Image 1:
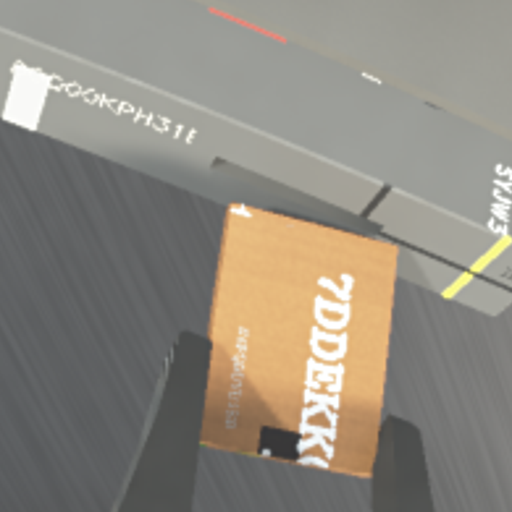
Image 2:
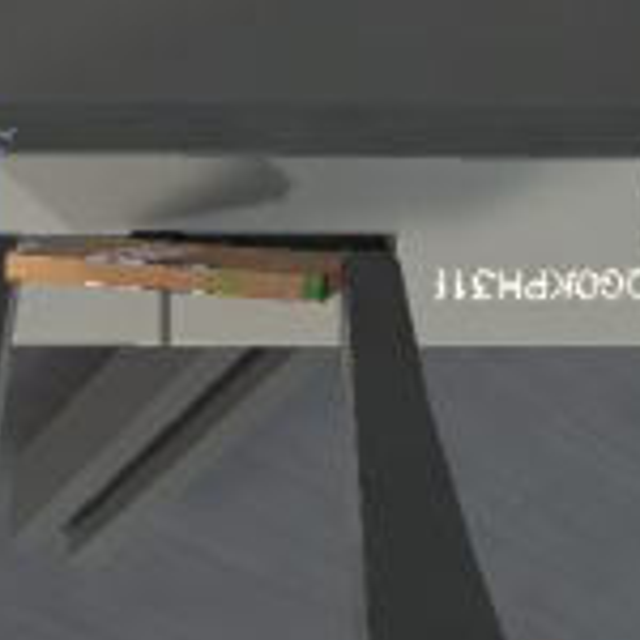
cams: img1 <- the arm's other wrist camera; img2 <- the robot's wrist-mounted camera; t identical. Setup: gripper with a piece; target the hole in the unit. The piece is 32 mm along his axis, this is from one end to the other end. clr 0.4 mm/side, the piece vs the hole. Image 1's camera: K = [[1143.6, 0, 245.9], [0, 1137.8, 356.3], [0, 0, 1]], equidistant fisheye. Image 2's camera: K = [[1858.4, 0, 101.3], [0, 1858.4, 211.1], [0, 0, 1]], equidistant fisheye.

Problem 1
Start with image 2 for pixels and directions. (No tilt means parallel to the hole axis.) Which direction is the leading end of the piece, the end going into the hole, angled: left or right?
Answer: right
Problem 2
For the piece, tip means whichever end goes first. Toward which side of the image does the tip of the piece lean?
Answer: Right
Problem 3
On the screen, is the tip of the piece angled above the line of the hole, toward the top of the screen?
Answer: No
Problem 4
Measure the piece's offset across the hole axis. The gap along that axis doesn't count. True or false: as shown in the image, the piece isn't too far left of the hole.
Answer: False
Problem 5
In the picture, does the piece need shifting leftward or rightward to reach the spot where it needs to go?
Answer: It needs shifting rightward.
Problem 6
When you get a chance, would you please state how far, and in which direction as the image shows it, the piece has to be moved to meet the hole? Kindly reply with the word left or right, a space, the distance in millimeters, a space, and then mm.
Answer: right 3.2 mm
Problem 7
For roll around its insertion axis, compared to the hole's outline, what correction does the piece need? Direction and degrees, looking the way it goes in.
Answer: Counterclockwise 2°
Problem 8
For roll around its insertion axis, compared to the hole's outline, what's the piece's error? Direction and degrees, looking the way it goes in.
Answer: Clockwise 2°
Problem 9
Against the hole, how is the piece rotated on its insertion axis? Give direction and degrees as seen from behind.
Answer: Clockwise 2°
